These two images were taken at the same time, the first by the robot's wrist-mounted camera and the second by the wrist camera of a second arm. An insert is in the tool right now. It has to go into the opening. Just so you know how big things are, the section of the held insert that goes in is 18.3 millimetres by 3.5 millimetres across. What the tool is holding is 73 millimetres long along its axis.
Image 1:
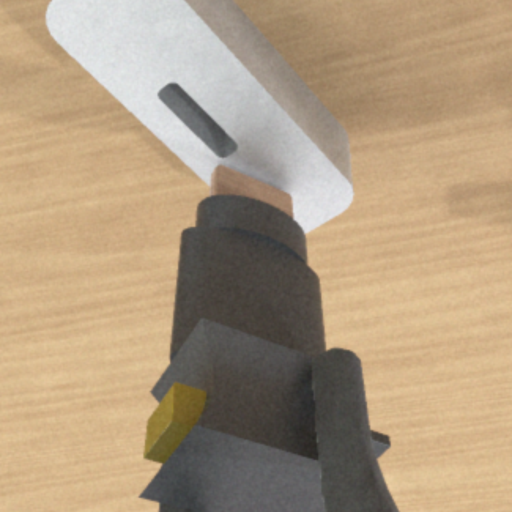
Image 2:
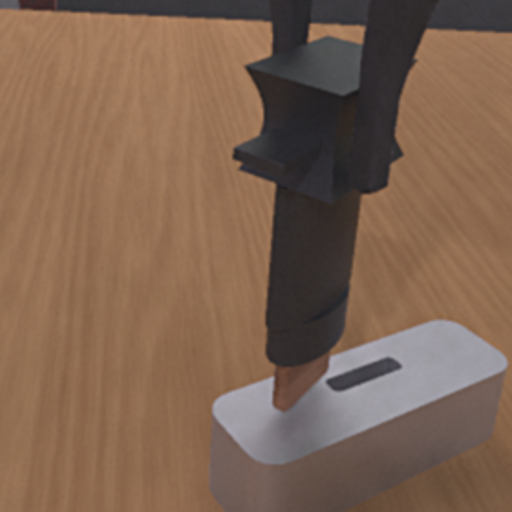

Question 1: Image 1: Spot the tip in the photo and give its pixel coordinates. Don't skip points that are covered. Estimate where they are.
(252, 184)

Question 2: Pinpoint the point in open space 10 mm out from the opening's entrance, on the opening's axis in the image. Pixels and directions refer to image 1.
(194, 150)

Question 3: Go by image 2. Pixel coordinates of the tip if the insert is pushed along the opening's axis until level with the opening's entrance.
(300, 396)

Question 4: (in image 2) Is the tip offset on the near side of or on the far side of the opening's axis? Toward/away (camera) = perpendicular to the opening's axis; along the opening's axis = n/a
near side

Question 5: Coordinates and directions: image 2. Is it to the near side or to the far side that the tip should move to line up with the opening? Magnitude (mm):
far side, 11.1 mm

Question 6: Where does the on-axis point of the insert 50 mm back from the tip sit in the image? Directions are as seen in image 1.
(253, 366)

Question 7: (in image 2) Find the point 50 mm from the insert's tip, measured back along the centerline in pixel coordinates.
(322, 177)

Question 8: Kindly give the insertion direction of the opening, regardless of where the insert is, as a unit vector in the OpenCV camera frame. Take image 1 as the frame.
[0.01, -0.68, 0.73]

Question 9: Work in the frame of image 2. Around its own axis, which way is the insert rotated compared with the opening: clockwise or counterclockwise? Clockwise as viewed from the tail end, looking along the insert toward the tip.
counterclockwise

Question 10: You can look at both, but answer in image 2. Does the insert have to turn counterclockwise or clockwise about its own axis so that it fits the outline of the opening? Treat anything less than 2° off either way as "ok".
clockwise

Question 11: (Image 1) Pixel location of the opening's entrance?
(198, 121)

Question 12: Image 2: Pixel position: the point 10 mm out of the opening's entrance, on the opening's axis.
(369, 336)

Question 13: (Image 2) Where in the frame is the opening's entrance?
(364, 373)

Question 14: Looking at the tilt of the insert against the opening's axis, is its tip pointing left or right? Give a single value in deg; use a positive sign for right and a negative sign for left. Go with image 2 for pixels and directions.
-0.4

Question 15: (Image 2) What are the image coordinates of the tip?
(300, 388)

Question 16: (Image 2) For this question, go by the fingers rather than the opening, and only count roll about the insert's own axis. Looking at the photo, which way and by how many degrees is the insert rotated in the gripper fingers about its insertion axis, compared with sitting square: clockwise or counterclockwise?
counterclockwise, 26.2°

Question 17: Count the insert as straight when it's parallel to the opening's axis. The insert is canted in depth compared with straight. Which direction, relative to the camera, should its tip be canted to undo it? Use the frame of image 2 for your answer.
Toward the camera

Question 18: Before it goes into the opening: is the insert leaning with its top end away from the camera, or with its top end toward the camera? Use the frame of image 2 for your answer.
toward

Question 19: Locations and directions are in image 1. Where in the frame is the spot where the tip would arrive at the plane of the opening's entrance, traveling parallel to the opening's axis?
(252, 178)

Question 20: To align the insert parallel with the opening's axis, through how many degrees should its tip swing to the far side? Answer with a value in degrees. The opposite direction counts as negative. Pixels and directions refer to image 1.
-0.6

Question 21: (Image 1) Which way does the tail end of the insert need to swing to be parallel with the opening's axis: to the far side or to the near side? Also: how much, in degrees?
far side, 0.6°
